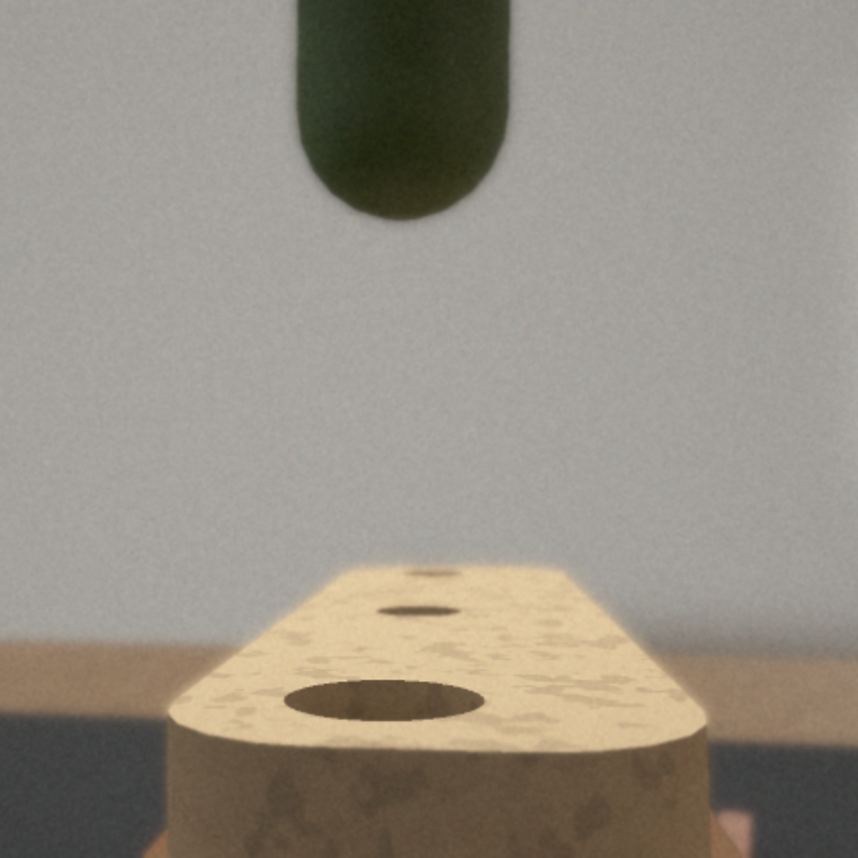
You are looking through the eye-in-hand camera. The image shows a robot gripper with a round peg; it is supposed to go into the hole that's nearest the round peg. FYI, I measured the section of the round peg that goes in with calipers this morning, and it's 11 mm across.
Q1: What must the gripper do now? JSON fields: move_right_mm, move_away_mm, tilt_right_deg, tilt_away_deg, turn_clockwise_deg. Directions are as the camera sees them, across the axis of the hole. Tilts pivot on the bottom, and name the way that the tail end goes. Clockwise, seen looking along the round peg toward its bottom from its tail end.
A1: {"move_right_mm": -1.3, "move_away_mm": 9.9, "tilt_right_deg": -1, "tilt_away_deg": 4, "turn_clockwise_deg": 0}
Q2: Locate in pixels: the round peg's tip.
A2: (401, 218)
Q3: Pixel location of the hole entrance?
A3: (383, 698)
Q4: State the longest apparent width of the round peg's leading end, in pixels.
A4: 42
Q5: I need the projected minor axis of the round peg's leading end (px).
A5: 7
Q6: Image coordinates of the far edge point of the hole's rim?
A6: (384, 679)
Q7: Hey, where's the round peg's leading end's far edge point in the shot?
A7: (401, 221)
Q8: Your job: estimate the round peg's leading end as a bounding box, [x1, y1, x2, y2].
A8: [380, 214, 422, 221]
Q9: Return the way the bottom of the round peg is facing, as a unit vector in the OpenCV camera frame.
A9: [-0.01, 1.00, 0.02]
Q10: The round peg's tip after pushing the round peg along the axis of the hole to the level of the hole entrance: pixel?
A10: (408, 739)
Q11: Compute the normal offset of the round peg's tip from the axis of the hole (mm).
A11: 10
